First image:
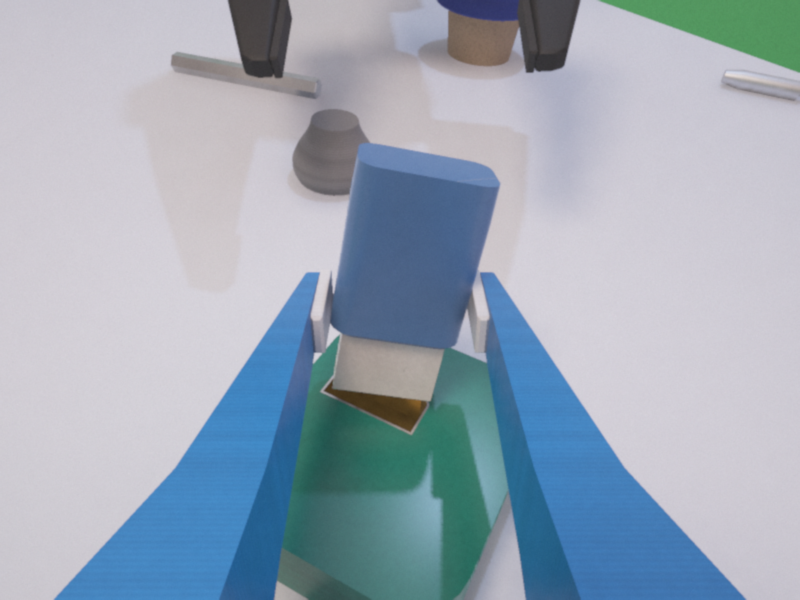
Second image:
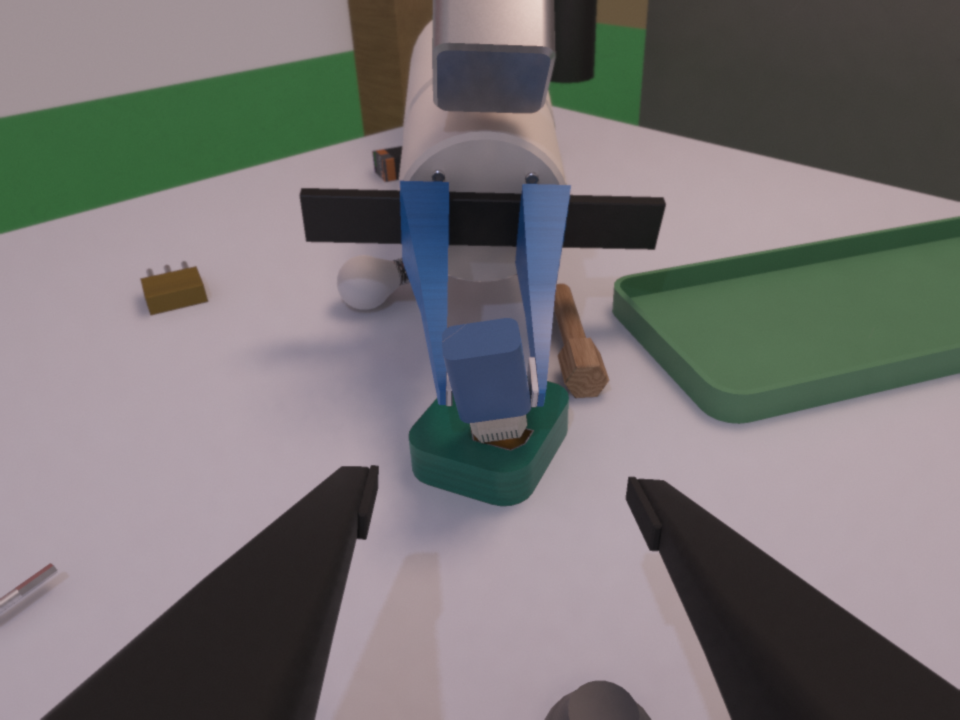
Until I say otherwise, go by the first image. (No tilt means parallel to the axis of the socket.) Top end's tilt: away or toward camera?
away
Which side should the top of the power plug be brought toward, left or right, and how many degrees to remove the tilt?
Left, 6°
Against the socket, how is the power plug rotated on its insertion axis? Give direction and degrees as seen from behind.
Anticlockwise 27°
